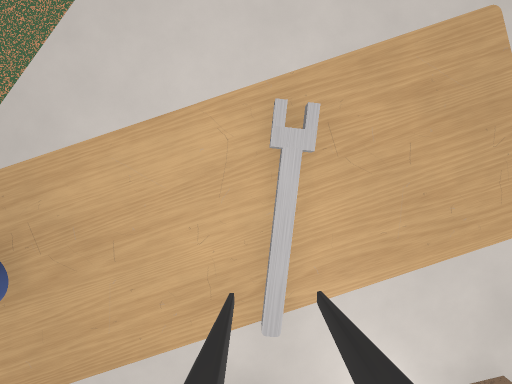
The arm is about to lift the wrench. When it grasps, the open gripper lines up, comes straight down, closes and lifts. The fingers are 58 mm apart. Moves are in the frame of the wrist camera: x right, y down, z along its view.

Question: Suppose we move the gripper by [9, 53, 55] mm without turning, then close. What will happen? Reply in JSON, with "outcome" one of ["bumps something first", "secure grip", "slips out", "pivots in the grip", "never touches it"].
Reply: {"outcome": "pivots in the grip"}

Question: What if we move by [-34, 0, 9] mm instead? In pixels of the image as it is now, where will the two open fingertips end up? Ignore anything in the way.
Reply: [190, 292] and [268, 290]
